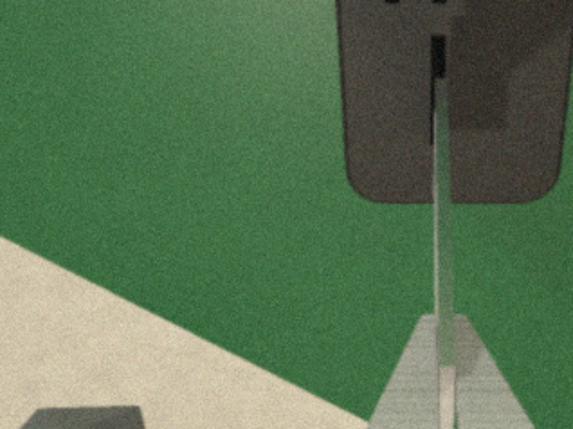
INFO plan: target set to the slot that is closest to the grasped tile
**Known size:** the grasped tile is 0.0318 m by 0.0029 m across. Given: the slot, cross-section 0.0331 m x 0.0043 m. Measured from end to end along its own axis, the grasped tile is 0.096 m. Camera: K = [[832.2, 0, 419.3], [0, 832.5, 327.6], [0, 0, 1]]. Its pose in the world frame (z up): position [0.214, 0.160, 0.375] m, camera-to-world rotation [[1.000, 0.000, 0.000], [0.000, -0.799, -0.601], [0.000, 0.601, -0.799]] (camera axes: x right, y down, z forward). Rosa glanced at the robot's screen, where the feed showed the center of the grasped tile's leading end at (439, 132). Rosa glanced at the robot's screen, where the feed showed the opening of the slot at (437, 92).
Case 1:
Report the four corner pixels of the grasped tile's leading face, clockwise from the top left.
(435, 78), (446, 78), (444, 182), (433, 182)

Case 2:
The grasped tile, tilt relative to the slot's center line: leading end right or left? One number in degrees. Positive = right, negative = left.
+1

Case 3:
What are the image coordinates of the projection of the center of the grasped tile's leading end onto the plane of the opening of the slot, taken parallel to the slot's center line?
(438, 92)

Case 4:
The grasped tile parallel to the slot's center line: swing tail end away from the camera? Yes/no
no

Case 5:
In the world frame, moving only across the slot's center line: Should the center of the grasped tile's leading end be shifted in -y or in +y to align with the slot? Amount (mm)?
0 mm

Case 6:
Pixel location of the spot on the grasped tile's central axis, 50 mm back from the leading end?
(442, 258)

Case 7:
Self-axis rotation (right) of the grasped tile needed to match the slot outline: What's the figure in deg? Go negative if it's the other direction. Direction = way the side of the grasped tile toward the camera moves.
0

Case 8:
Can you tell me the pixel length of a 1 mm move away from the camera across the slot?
3.3

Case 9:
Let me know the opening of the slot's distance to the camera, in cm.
25.2 cm

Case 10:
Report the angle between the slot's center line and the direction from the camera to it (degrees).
21 degrees

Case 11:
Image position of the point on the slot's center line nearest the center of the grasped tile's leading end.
(439, 132)

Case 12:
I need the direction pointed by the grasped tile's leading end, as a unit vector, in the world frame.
[0.01, 0.16, -0.99]

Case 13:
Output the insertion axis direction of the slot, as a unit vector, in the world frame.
[0.00, 0.00, -1.00]

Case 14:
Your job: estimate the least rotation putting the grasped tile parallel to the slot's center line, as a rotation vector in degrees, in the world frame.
[-9, 0, 0]

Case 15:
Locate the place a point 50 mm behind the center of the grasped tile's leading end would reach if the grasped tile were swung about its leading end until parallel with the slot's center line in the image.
(444, 228)

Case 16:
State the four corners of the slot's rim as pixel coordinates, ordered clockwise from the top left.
(430, 34), (446, 34), (444, 145), (430, 145)
